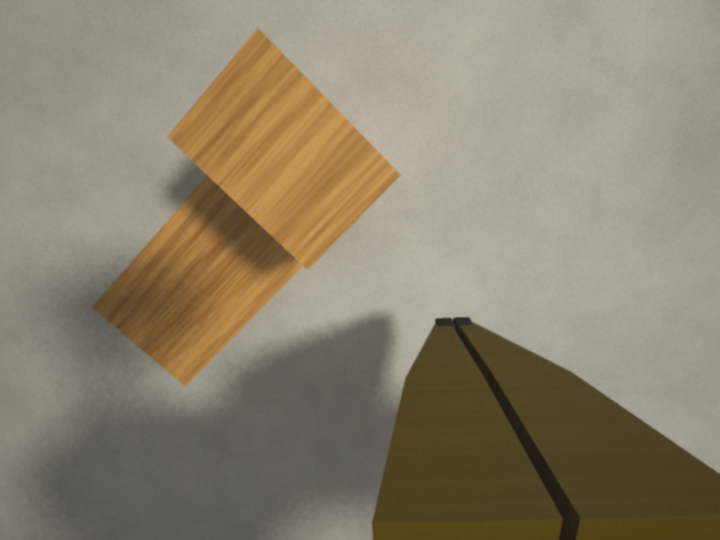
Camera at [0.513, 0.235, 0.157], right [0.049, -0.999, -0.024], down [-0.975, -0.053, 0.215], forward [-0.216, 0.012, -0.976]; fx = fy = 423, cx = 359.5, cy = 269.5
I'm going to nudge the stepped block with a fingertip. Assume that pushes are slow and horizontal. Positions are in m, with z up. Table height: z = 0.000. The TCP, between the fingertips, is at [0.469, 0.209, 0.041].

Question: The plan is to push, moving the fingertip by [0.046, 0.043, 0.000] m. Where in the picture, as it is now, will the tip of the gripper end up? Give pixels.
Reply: [306, 164]

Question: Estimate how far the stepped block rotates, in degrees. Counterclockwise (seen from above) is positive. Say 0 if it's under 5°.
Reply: 23

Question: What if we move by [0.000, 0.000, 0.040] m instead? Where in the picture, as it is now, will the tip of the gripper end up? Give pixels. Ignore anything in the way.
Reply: [490, 405]

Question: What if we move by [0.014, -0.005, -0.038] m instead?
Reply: [448, 261]
